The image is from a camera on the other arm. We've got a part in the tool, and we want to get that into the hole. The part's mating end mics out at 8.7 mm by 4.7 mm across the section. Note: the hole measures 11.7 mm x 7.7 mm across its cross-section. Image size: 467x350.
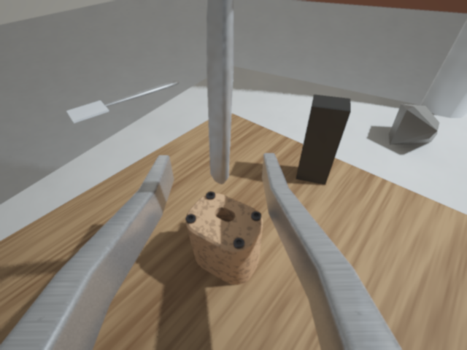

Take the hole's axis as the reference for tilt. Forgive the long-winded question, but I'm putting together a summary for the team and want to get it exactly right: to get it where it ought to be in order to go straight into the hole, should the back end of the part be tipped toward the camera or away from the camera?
Away
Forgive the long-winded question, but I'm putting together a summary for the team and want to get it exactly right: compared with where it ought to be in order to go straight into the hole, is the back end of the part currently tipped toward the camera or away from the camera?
Toward
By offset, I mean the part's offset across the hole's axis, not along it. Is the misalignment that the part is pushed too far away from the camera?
No
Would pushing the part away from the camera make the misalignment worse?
No
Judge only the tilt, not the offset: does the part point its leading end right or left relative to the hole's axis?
left
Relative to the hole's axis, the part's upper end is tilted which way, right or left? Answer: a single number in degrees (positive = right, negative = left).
4
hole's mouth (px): (224, 214)
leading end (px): (219, 180)
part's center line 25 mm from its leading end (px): (219, 136)
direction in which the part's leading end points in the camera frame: [-0.04, 0.68, 0.73]
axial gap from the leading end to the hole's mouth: 27.7 mm
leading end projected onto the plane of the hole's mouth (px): (222, 217)
